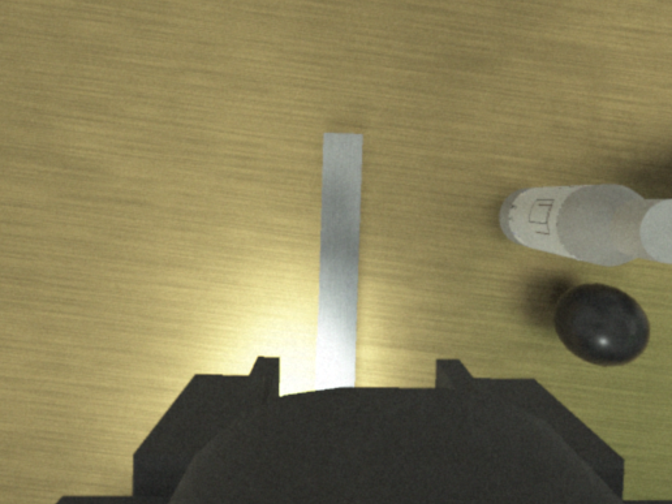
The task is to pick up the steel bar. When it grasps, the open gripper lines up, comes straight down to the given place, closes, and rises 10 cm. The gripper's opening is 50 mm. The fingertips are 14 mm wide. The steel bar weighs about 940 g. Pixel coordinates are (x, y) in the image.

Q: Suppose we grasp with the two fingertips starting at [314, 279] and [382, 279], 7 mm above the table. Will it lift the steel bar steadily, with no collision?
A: Yes
